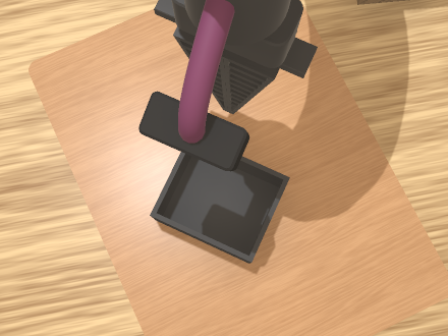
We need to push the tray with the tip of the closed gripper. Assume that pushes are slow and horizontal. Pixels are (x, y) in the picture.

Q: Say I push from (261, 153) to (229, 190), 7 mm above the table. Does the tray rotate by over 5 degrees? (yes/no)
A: no
